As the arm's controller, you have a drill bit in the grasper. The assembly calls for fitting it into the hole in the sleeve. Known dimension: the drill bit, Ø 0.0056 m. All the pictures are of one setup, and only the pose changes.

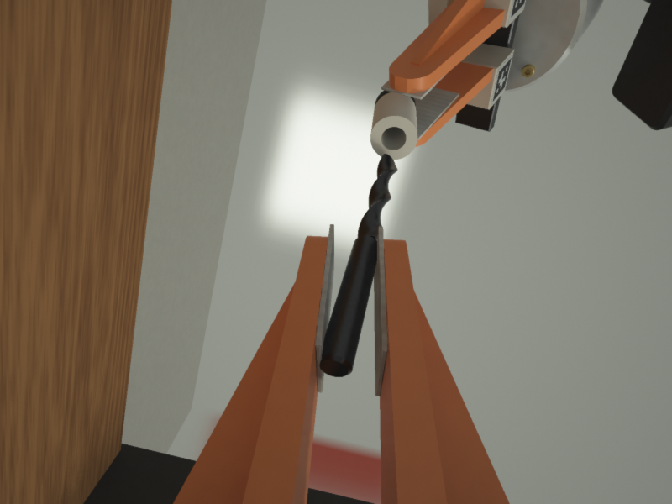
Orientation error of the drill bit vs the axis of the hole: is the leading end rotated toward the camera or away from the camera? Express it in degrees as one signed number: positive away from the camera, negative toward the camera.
1

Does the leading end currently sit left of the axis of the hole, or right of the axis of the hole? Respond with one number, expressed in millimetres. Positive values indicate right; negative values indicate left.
-0.9

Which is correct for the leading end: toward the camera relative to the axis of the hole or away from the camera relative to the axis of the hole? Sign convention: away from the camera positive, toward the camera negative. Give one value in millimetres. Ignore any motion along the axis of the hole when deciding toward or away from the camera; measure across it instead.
5.7

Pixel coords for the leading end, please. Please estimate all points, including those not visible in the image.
(389, 161)

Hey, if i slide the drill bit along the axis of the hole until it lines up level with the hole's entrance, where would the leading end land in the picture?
(389, 157)

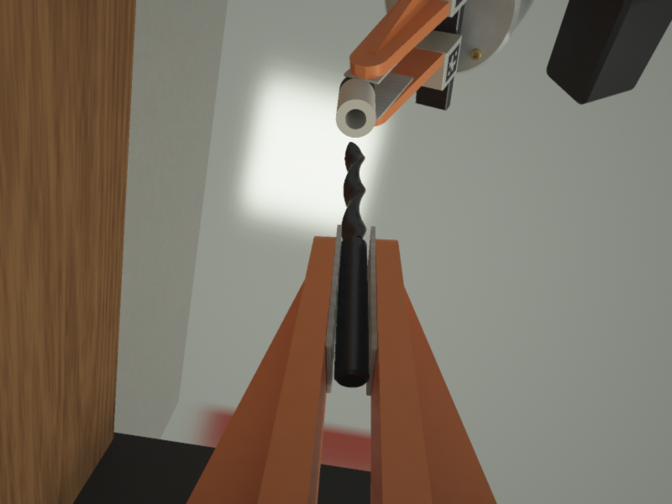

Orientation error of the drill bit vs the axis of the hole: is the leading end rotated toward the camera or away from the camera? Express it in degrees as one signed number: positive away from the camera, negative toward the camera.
-2

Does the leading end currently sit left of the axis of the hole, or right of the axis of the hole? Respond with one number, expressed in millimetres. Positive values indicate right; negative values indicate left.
0.2

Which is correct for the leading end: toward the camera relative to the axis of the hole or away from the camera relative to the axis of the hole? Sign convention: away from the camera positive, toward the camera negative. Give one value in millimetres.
-1.7

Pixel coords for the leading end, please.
(355, 149)

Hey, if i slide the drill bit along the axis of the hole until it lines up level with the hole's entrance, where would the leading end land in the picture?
(356, 114)

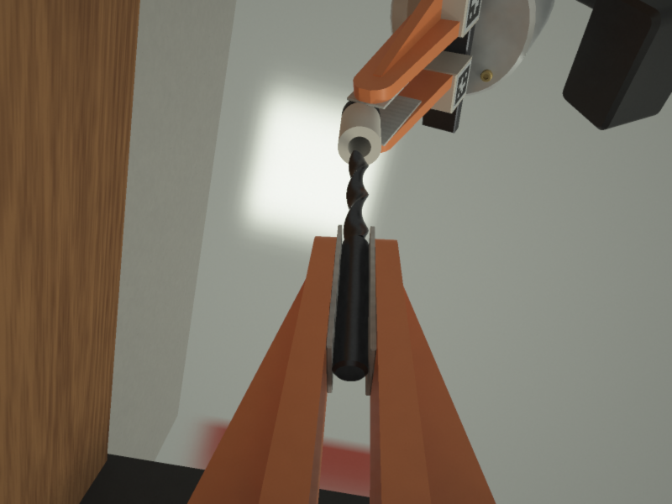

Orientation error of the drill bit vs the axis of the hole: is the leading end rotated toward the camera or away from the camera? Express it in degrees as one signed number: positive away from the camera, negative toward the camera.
0

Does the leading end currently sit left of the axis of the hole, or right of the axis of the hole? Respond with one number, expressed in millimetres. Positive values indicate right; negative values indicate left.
0.0

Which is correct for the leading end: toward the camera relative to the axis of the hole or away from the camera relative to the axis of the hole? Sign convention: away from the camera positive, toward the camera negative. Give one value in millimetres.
0.0

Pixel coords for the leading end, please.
(359, 158)

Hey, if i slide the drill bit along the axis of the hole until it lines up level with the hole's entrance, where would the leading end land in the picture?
(359, 147)

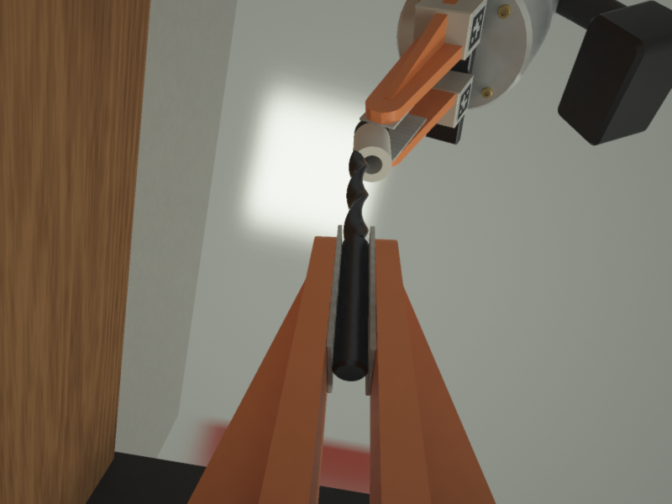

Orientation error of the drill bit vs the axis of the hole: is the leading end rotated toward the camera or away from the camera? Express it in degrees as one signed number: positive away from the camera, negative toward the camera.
0

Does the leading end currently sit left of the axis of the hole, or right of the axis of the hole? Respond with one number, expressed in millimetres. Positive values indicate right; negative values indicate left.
-3.8

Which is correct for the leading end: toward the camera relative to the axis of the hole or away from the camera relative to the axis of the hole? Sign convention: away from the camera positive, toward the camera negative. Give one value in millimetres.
-9.7

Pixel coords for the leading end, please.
(359, 158)

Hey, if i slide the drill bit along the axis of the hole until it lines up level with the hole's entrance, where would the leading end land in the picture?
(360, 136)

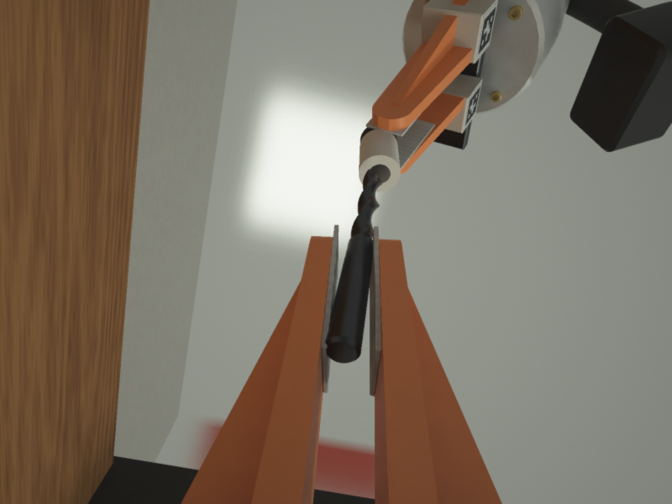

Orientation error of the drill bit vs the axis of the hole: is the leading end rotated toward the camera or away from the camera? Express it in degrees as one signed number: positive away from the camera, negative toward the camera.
9

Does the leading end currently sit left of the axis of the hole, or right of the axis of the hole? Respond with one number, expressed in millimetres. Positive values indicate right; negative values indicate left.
-1.7

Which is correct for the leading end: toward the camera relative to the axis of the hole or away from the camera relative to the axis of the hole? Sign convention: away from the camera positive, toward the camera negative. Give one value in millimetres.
-3.3

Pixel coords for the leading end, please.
(373, 177)

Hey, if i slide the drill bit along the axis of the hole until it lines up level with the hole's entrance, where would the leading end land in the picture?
(373, 164)

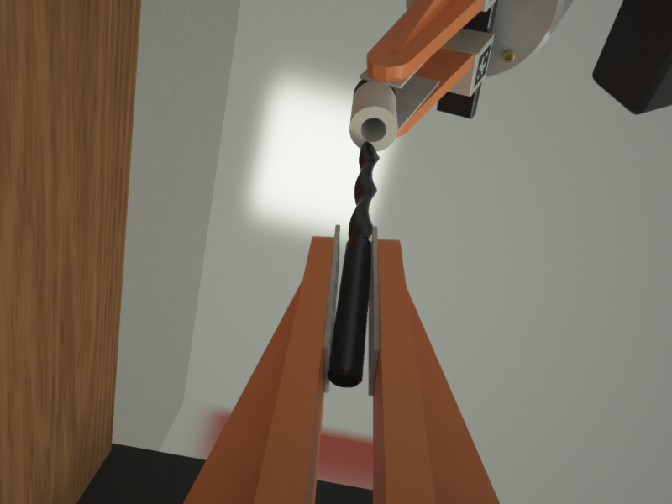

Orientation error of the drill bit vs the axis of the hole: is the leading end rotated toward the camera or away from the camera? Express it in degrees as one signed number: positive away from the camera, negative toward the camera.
-3

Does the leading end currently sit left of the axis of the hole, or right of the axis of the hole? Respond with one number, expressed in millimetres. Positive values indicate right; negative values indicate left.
-0.7

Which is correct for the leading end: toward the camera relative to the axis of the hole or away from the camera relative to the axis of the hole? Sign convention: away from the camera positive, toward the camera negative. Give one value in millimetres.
5.4

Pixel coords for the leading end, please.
(370, 149)

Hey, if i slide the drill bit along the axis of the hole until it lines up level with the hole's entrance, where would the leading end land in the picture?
(370, 148)

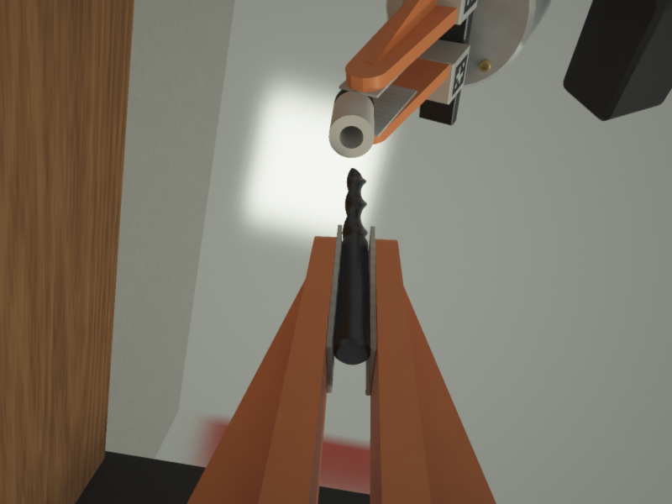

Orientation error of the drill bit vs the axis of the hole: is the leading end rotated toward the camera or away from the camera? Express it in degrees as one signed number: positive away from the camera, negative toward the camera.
9

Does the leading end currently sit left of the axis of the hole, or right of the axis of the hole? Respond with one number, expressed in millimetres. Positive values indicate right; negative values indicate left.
2.2

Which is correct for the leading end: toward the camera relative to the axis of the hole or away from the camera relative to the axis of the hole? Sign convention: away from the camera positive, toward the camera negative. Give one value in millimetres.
9.6

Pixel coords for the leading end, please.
(356, 175)

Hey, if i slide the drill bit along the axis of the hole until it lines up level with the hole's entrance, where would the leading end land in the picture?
(357, 168)

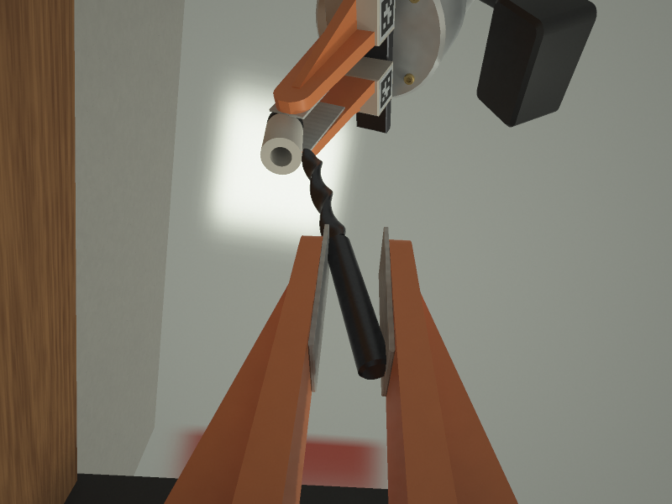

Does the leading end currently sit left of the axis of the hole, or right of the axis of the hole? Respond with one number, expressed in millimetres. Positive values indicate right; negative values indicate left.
8.3

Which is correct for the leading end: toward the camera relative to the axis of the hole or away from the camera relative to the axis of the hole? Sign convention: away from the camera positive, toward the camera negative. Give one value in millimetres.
-8.0

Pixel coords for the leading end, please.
(309, 155)

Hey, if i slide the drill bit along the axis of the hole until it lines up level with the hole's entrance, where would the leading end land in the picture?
(310, 135)
